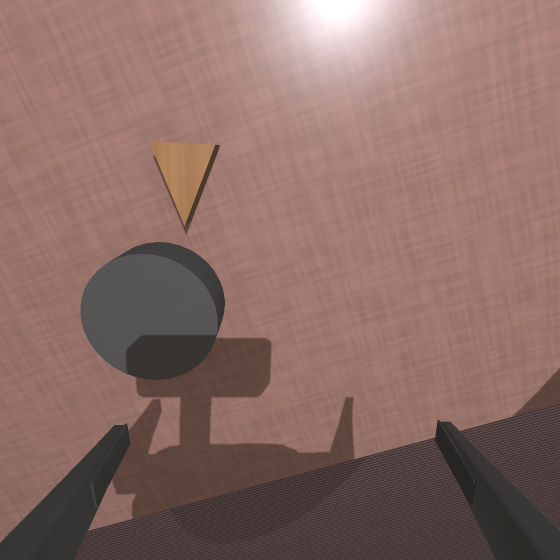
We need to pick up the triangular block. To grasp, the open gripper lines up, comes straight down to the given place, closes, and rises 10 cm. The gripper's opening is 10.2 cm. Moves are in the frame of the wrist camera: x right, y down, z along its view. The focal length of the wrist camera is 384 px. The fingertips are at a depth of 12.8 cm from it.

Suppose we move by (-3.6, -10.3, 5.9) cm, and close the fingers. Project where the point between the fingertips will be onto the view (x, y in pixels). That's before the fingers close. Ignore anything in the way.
(207, 171)

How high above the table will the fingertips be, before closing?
0.8 cm

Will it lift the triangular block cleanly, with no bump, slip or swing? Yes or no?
Yes

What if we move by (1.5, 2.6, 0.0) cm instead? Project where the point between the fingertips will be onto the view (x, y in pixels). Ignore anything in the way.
(328, 508)

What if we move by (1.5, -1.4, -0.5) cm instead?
(330, 395)

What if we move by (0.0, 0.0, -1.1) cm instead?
(282, 446)

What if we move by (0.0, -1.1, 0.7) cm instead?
(282, 394)

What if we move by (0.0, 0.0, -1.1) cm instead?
(282, 445)

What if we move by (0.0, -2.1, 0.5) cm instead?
(282, 366)

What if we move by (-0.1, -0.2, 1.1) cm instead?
(279, 413)
